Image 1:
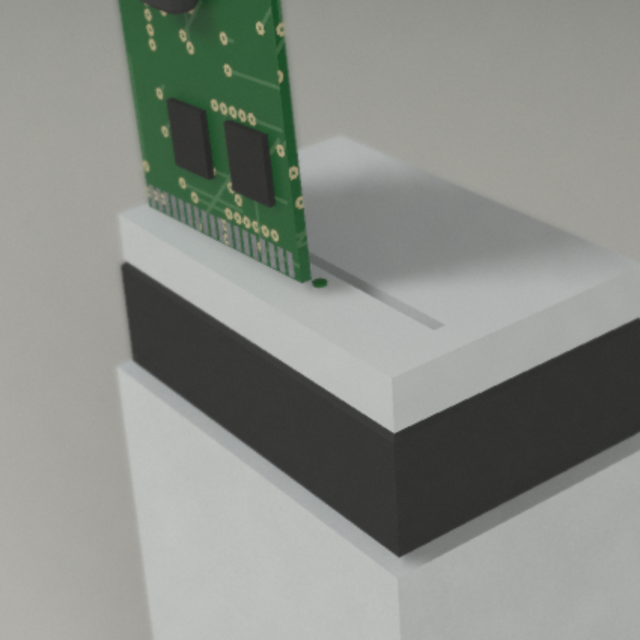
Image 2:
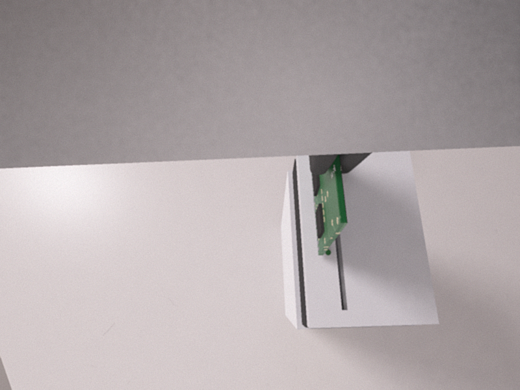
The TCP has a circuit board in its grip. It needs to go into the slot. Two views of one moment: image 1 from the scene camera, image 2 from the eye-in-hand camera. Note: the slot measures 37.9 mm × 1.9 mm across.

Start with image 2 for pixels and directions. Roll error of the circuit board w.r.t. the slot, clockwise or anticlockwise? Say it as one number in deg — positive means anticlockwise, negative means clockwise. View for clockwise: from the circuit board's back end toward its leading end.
0
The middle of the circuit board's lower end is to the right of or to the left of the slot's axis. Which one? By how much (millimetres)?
left, 7.2 mm
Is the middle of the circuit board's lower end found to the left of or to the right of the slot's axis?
left
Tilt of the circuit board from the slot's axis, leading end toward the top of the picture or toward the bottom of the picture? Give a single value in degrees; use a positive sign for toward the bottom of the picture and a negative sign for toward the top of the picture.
+2
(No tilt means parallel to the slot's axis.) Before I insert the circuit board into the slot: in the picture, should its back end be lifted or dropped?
Dropped
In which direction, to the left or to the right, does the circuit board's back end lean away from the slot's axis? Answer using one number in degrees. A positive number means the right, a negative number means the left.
-1
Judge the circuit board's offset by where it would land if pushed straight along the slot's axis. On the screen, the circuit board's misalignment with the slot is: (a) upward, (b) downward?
(a) upward
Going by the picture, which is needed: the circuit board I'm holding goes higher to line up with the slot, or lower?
lower
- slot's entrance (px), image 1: (342, 275)
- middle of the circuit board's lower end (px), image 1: (224, 241)
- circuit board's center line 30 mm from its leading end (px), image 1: (197, 32)
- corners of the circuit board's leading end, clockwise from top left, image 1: (149, 207), (158, 204), (311, 280), (301, 284)
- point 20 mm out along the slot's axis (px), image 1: (334, 133)
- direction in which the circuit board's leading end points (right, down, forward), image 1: [0.13, 0.91, 0.40]
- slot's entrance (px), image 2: (339, 252)
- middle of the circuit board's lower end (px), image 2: (315, 202)
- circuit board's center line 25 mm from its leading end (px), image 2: (325, 175)
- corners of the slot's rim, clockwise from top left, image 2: (331, 199), (336, 198), (347, 310), (341, 310)
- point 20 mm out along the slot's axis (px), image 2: (351, 243)
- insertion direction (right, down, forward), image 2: [0.03, 0.29, 0.96]
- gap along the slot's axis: 1.0 mm
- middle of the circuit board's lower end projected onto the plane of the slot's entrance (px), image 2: (315, 203)
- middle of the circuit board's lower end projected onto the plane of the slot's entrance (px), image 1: (225, 247)
